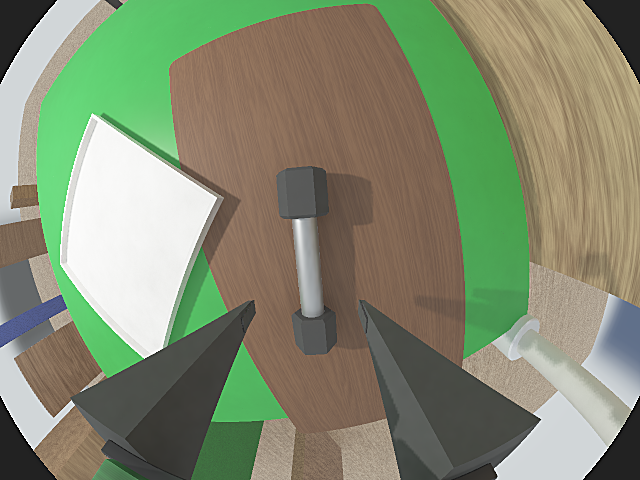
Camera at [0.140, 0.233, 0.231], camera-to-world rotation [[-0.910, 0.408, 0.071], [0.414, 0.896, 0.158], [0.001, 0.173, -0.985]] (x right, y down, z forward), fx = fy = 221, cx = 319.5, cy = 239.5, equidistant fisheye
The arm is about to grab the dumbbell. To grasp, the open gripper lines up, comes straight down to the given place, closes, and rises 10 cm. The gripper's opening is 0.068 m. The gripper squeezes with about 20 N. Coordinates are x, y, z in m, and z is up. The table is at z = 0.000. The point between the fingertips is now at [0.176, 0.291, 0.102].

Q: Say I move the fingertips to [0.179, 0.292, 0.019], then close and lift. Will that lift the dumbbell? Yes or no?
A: Yes

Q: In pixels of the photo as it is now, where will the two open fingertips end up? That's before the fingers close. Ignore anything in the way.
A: [275, 271] and [342, 270]
